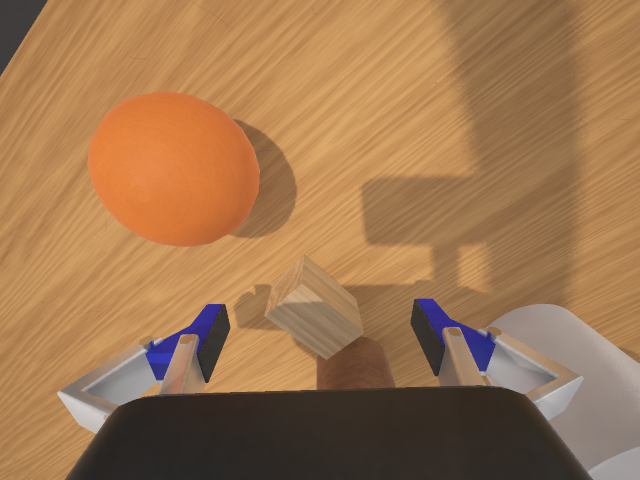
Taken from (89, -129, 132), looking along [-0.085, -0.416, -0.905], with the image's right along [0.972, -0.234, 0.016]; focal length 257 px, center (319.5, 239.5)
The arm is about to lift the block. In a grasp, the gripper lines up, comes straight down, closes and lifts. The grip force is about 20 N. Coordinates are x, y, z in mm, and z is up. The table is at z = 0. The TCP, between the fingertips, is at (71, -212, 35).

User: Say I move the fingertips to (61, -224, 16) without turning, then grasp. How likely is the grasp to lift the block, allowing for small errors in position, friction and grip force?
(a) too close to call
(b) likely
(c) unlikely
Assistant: b

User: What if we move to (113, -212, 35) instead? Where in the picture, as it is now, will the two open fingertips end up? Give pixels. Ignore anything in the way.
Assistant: (313, 298) and (502, 293)

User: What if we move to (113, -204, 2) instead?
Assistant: (309, 251) and (463, 247)

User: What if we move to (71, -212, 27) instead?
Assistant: (233, 305) and (406, 300)

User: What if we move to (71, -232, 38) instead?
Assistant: (242, 350) and (417, 345)

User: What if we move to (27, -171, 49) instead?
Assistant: (64, 284) and (297, 278)

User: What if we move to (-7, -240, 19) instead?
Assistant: (133, 357) and (277, 353)

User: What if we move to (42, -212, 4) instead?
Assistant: (197, 289) and (344, 285)
